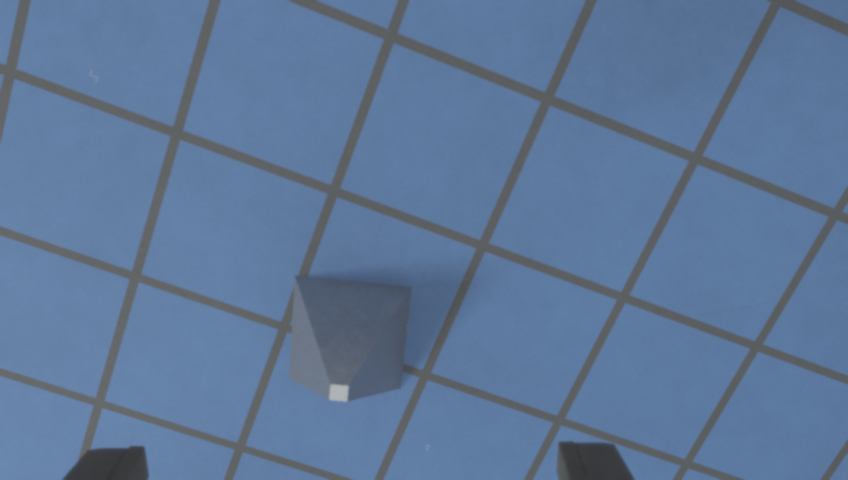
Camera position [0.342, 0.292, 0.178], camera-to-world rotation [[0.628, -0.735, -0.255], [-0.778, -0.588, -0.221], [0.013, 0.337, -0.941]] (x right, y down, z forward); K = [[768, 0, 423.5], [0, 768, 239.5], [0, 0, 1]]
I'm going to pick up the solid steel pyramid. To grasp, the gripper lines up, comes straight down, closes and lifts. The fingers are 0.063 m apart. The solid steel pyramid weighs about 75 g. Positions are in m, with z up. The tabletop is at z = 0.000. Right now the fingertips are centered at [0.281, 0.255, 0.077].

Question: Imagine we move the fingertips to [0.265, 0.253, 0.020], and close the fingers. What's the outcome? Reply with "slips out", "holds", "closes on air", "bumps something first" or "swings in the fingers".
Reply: holds
